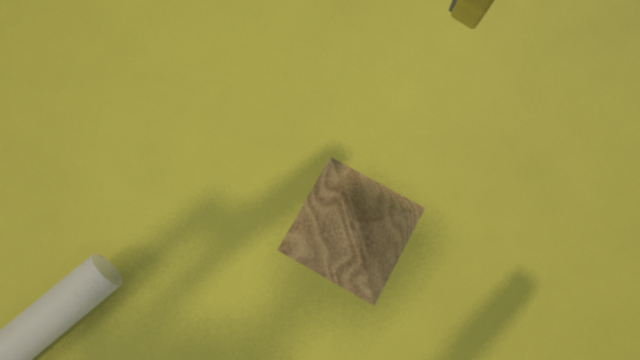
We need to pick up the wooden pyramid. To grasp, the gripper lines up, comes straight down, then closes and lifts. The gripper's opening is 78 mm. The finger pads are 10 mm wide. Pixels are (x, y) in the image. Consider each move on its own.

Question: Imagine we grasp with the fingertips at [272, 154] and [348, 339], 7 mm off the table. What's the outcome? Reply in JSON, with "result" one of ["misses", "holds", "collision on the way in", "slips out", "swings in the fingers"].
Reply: {"result": "slips out"}

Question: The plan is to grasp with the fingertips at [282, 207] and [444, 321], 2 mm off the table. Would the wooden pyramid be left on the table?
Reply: Yes.

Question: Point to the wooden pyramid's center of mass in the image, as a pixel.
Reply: [352, 228]
